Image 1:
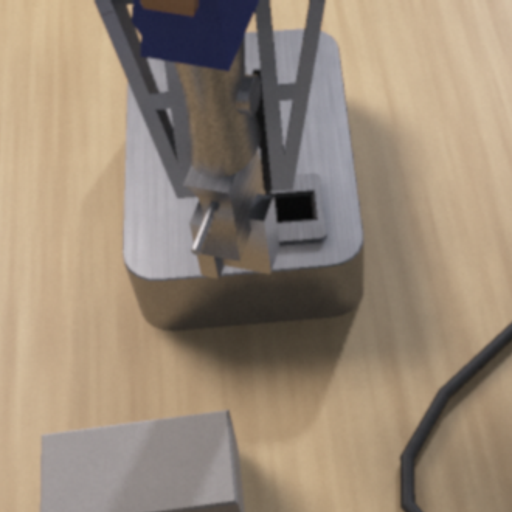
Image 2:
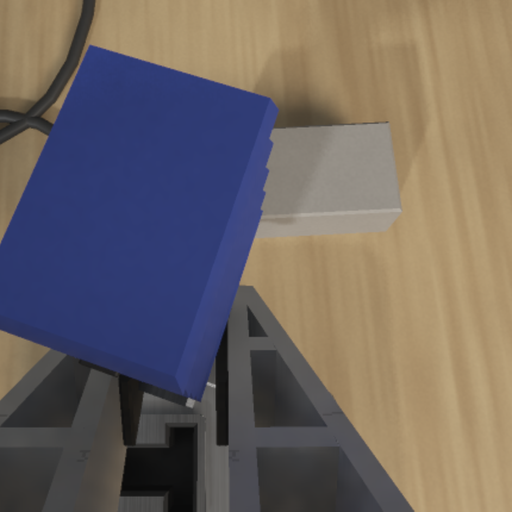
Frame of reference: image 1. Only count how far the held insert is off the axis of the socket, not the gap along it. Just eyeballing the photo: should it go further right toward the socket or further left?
It should go further right.
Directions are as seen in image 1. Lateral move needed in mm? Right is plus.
9.5 mm
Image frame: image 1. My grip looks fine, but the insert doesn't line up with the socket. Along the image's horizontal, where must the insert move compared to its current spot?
To the right of it.
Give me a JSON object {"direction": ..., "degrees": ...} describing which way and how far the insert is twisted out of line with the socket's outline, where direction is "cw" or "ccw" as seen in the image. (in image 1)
{"direction": "cw", "degrees": 19}
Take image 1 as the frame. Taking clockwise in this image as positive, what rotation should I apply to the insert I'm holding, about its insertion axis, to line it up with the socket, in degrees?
-19°
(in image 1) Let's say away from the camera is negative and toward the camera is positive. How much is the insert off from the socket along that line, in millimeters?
+22.0 mm
